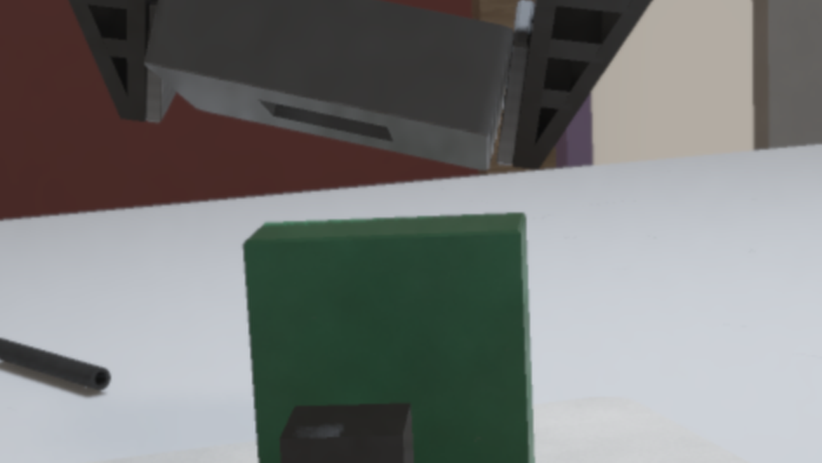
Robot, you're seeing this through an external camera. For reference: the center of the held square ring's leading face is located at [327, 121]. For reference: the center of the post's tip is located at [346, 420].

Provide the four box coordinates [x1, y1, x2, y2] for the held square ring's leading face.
[140, 62, 489, 171]
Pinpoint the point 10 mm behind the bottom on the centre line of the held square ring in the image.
[342, 55]
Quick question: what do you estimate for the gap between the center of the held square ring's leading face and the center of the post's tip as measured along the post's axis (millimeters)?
46.3
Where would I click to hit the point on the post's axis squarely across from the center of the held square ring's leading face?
[328, 121]
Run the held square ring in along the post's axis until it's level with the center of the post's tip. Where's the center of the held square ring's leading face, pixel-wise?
[345, 420]
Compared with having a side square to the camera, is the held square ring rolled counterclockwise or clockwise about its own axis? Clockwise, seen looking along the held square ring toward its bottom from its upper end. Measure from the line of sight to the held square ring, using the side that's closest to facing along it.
clockwise
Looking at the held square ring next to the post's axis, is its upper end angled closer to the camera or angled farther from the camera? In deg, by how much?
12 degrees farther
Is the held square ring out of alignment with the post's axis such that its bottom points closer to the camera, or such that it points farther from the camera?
closer
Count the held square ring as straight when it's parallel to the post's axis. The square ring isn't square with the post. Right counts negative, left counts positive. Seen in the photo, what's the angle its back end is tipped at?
-16°
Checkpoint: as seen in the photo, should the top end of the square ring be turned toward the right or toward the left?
left
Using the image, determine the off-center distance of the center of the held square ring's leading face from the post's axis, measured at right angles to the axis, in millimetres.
0.2
